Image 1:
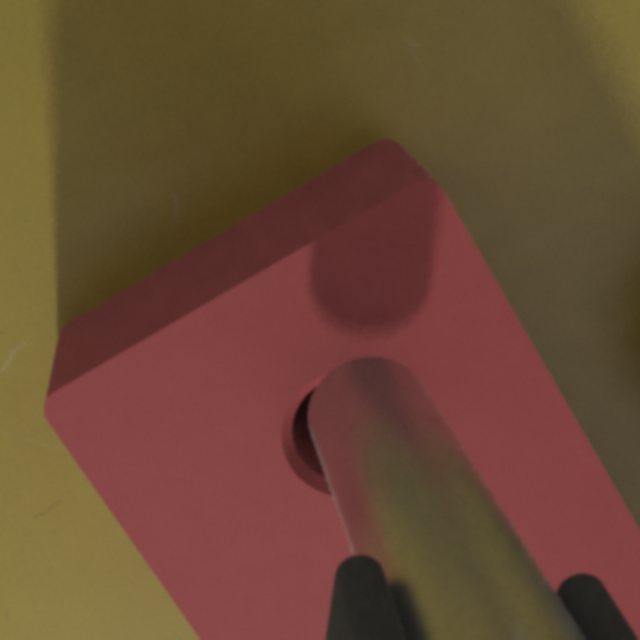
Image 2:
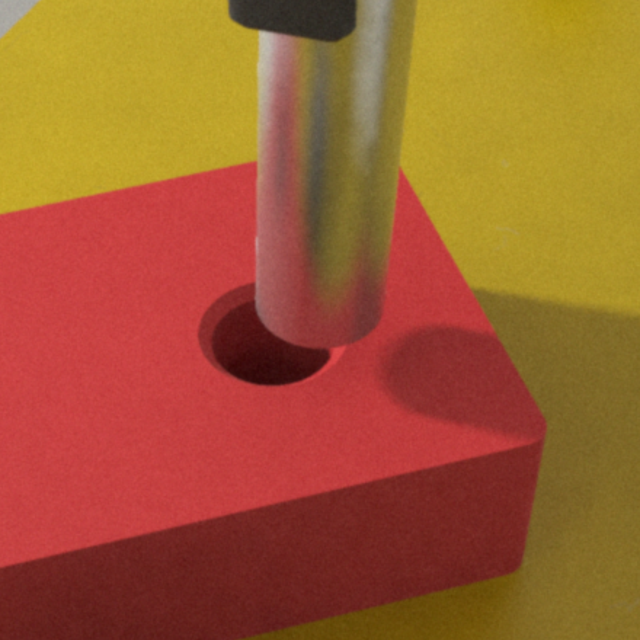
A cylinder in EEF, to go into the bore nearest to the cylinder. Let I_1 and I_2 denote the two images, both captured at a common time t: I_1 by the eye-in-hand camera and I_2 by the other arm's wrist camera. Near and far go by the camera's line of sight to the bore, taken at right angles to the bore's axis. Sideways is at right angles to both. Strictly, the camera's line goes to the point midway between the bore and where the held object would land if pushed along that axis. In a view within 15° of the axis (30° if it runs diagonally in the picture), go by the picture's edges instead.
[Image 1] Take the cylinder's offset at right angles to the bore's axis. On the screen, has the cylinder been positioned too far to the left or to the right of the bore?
It has been positioned too far to the right.
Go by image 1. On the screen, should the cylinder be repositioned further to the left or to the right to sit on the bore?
It should be repositioned further to the left.
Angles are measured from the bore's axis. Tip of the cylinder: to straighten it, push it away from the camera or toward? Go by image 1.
Toward
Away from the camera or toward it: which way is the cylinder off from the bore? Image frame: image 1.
toward
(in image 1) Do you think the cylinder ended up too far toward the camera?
Yes
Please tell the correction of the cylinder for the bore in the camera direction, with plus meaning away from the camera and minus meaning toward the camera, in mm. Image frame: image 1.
+6.0 mm
